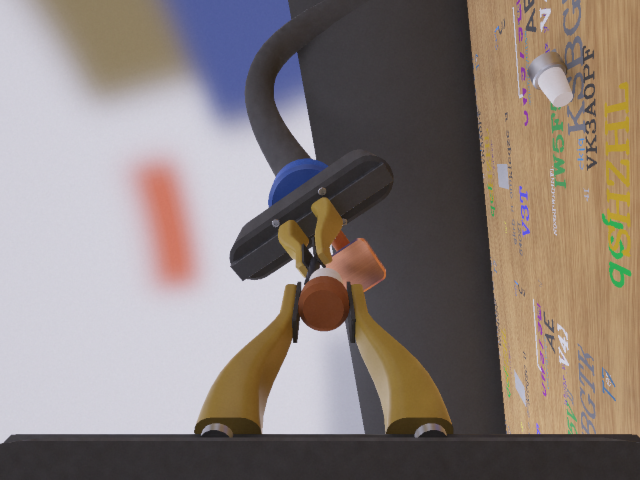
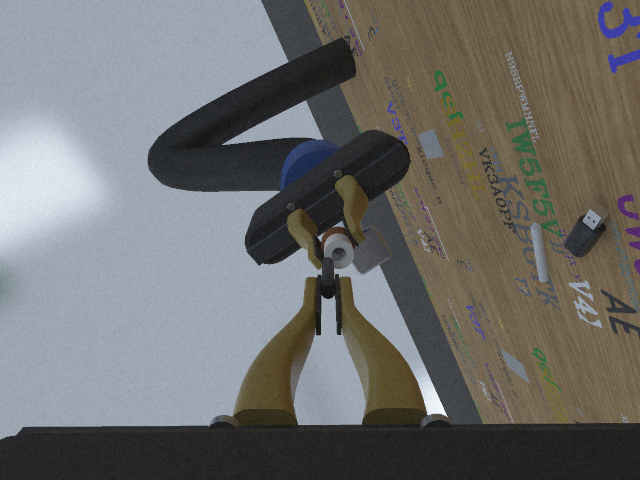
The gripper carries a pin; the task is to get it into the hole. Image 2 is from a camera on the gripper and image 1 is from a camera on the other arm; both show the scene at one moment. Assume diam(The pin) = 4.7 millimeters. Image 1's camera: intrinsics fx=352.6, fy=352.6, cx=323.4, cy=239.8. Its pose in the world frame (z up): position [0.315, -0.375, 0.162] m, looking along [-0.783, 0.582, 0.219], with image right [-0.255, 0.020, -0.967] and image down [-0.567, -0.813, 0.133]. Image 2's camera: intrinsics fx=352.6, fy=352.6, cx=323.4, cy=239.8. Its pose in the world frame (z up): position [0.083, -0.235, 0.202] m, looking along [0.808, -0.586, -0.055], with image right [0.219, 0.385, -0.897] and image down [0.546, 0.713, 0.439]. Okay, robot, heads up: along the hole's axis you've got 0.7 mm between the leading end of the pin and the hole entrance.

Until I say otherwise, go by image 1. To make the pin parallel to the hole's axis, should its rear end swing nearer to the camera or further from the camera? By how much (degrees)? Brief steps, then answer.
Tip at (310, 283)
30 mm back along its center line: (315, 263)
If it were straight, that would be at (315, 263)
The difference has a component of 0.0 px further from the camera
At about 2.16 px/mm, that's 0.0 / 2.16 = 0.0 mm
Its rear end leans asin(0.0 / 30) = 0° that way
Answer: 0 degrees

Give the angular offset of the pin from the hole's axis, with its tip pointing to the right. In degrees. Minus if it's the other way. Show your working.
Tip at (310, 283)
30 mm back along its center line: (315, 263)
If it were straight, that would be at (315, 263)
The difference has a component of 0.0 px to the left
At about 2.23 px/mm, that's 0.0 / 2.23 = 0.0 mm
Its rear end leans asin(0.0 / 30) = 0° that way
Answer: 0

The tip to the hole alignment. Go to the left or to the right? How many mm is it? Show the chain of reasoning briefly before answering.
Tip at (310, 283), hole at (325, 284)
Gap along the axis ≈ 0.7 mm
Pushed straight in, it lands at (310, 284)
Its miss has a component of 15.2 px to the left
Scale that way ≈ 2.76 px/mm
Offset = 15.2 / 2.76 = 5.5 mm
Answer: Right, 5.5 mm

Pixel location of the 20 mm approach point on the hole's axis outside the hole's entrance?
(327, 269)

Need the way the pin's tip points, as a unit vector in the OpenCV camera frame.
[-0.03, 0.19, -0.98]

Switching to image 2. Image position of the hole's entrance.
(339, 254)

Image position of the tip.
(327, 262)

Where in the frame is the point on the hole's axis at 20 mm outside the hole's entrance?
(341, 268)

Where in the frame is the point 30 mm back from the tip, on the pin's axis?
(328, 287)

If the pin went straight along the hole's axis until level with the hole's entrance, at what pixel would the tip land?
(327, 261)
